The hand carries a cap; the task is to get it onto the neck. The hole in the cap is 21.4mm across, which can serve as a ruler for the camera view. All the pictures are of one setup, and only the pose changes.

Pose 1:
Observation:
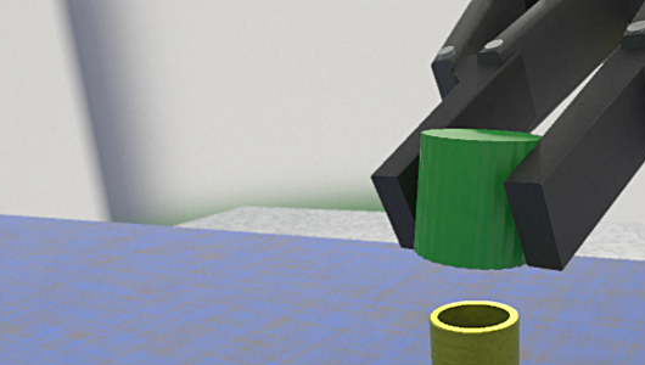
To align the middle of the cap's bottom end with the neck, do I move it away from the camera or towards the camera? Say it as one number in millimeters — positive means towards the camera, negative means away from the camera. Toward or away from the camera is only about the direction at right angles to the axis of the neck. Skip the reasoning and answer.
-0.1

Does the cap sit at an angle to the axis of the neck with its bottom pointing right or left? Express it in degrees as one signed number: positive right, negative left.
-6.5

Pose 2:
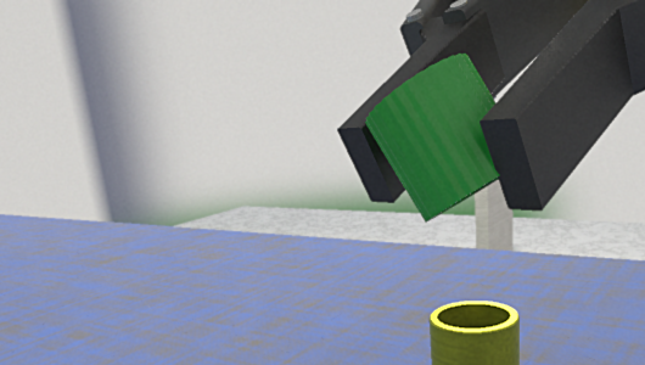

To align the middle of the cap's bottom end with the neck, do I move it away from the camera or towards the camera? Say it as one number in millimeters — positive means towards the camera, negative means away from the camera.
1.9

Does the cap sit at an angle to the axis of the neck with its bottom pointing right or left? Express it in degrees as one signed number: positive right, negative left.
28.9

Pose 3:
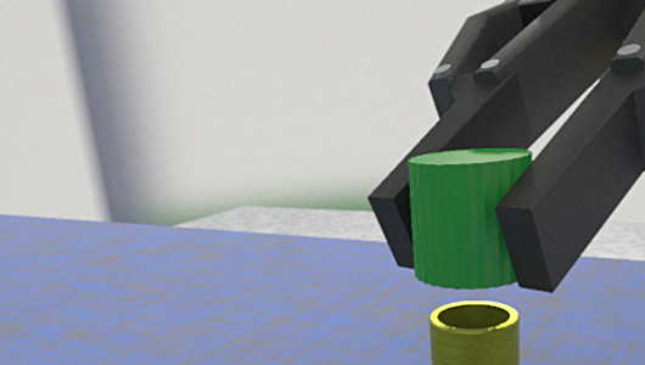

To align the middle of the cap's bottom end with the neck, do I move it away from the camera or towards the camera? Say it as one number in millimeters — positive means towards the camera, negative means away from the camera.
0.0

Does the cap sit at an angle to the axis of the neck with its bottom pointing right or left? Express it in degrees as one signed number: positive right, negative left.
0.0

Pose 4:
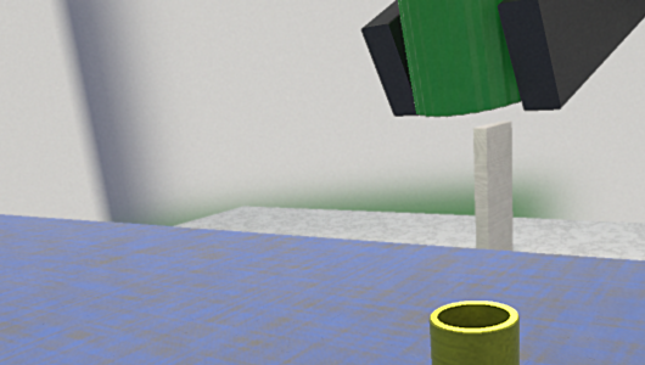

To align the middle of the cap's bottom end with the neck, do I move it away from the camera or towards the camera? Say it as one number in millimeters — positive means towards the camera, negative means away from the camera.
2.6

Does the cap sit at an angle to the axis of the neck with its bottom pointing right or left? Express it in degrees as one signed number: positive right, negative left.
5.8

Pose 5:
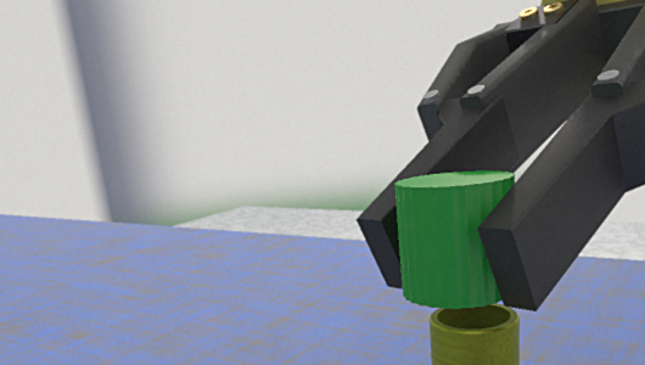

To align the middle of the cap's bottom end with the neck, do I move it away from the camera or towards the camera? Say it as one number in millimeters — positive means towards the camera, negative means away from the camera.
1.0

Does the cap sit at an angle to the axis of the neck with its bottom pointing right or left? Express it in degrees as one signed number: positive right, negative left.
0.8

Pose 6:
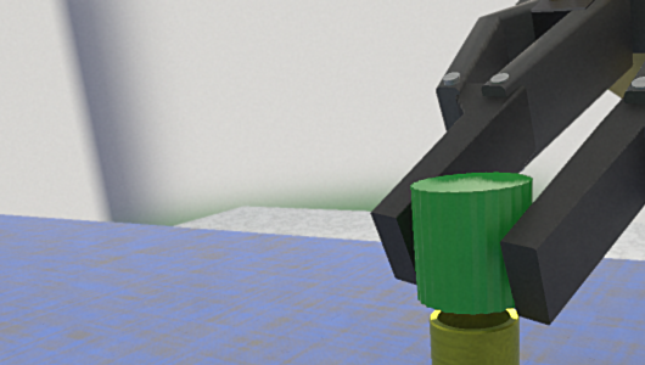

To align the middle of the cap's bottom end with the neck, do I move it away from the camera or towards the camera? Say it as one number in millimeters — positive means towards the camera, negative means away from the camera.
0.1

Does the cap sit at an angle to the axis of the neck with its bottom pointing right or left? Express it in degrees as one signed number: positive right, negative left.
0.2

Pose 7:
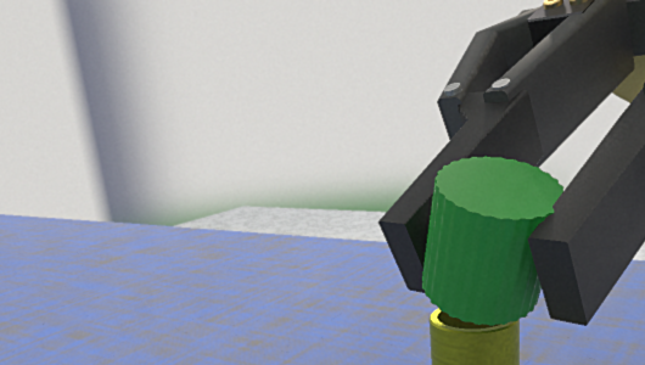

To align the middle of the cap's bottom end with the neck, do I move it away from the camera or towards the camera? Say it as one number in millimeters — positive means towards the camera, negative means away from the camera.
-1.1

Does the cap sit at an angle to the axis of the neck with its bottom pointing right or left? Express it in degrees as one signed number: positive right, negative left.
-10.0

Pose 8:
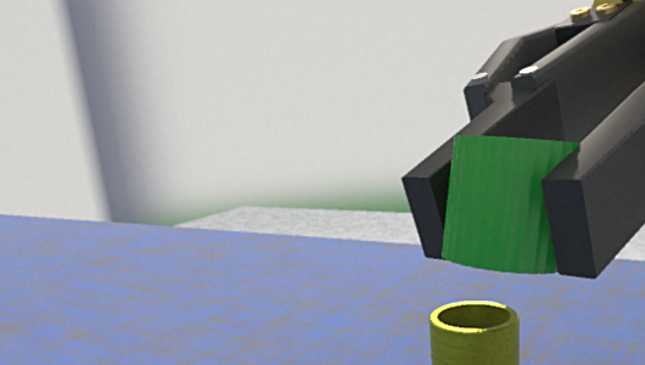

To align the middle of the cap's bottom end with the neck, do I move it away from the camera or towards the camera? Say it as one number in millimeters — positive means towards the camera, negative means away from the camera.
-3.7

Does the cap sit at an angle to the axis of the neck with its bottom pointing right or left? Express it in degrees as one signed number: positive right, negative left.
-7.8
